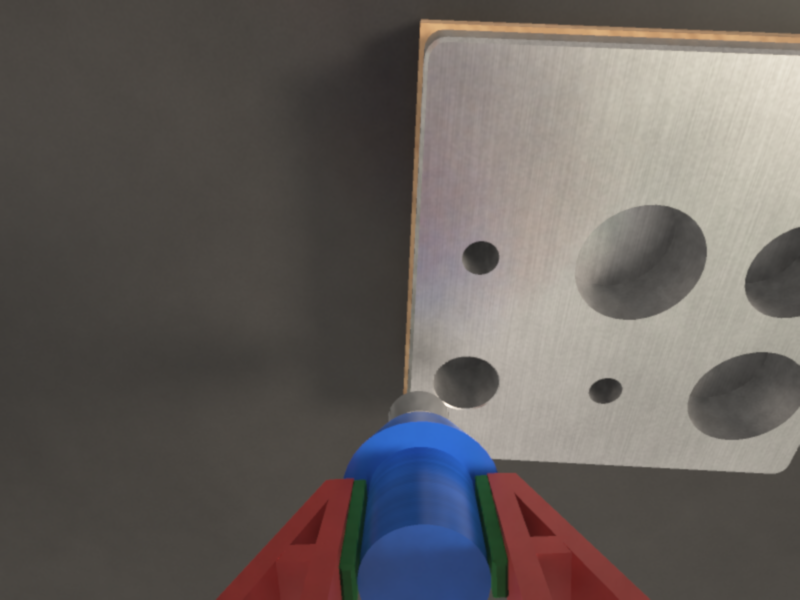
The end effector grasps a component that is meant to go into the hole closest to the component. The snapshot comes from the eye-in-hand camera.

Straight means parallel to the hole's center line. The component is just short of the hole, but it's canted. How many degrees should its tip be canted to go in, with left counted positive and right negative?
-2°
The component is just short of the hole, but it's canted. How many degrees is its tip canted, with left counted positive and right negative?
+2°
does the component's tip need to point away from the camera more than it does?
no
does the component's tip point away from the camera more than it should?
yes
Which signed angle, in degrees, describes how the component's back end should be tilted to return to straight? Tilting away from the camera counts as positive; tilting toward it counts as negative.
+15°
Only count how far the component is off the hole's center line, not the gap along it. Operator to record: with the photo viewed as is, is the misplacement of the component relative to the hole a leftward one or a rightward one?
Leftward
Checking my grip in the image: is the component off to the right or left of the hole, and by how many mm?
Left, 11 mm
